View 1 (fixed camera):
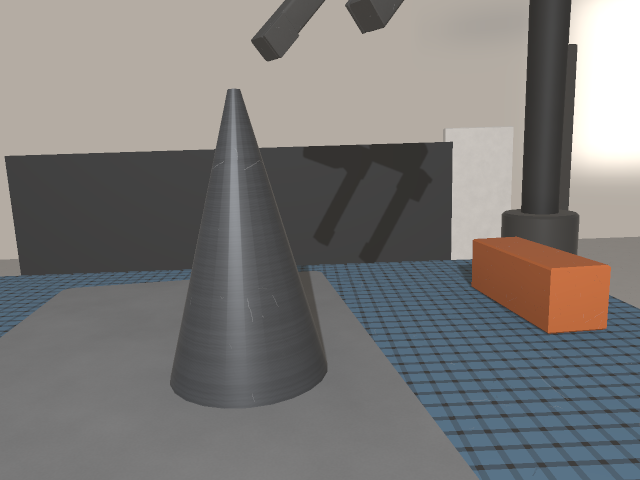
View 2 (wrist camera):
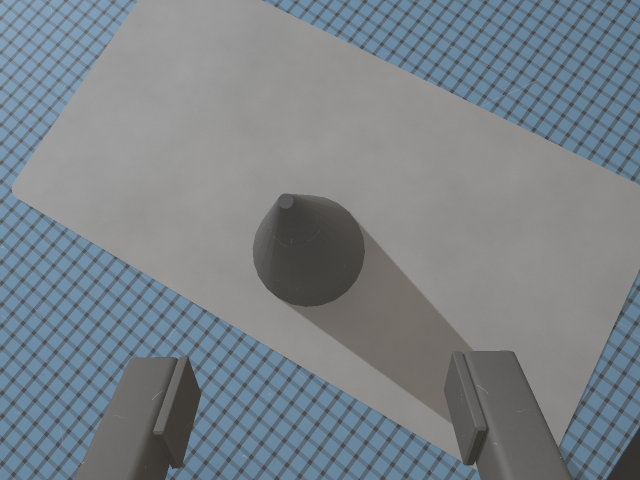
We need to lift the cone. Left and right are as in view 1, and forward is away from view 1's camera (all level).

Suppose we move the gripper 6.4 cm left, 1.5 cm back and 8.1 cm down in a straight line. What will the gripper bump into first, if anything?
The cone
